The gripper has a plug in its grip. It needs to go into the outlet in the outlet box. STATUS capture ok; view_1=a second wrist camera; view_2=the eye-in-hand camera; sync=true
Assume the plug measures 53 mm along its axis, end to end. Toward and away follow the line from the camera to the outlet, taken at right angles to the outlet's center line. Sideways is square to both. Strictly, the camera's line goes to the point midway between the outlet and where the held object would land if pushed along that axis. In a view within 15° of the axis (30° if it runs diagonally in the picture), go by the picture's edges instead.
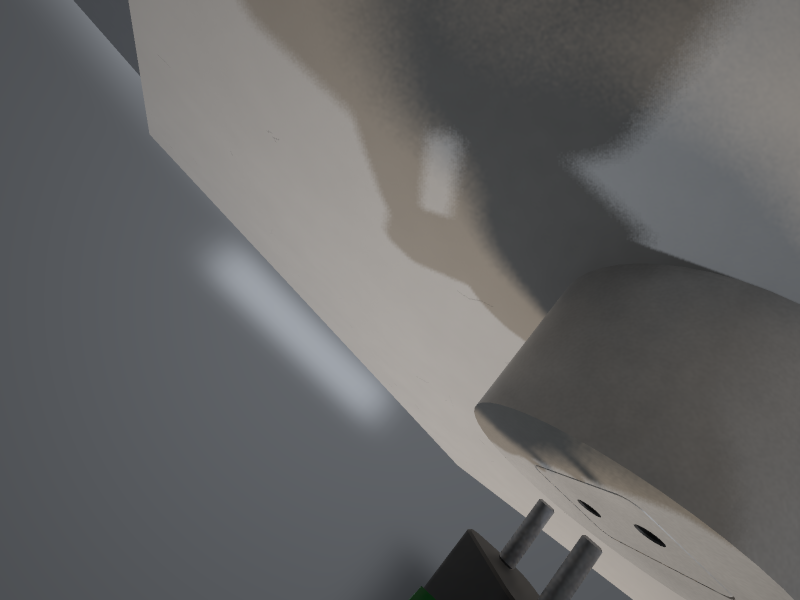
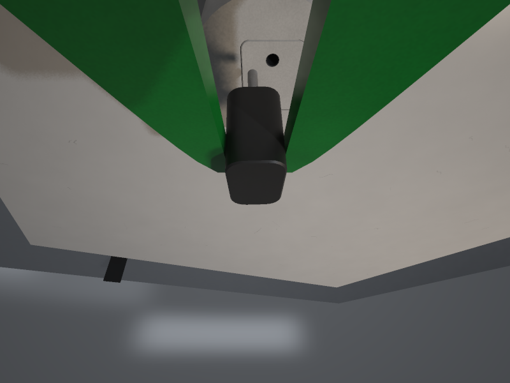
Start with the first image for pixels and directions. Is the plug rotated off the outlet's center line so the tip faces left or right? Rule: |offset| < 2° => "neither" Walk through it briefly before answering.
Tip at (568, 520)
10 mm back along its center line: (542, 557)
If it were straight, that would be at (544, 559)
The difference has a component of 3.3 px left
At about 5.44 px/mm, that's 3.3 / 5.44 = 0.6 mm
Its rear end leans asin(0.6 / 10) = 3° that way, so its tip points right
So: right

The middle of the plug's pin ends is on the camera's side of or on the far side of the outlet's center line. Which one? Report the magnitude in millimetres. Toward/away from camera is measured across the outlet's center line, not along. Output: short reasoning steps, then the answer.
The first image: tip at (568, 520), outlet at (616, 520)
The second image: tip at (252, 89), outlet at (271, 79)
Let g be the gap along the axis, d the offset away from the first image's camera, and s the offset to the right in the first image
s ≈ -7.7 mm
In the first image it looks 6.5 mm out along the axis: 0.98 g + 0.21 d + 0.01 s = 6.5
In the second image it looks 3.7 mm out along the axis: 0.53 g + 0.73 d - 0.44 s = 3.7
Solving: g = 7.8 mm, d = -5.3 mm
So: camera's side, 5.3 mm

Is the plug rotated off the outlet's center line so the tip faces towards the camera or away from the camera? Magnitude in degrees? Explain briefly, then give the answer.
If it were straight, the plug would be seen about 81° from end-on
It's seen about 89° from end-on
Its rear end leans 89 - 81 = 8° away from the camera, so its tip points towards the camera
So: towards, 8°
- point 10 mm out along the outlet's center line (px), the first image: (594, 558)
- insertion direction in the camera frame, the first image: [0.66, -0.69, 0.30]
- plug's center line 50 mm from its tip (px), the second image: (255, 181)
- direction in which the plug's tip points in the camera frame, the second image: [-0.03, -0.90, 0.44]
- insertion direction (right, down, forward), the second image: [0.00, -0.83, 0.56]
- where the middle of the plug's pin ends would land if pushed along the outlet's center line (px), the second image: (252, 80)
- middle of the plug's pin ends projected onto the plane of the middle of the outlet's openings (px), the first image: (585, 492)
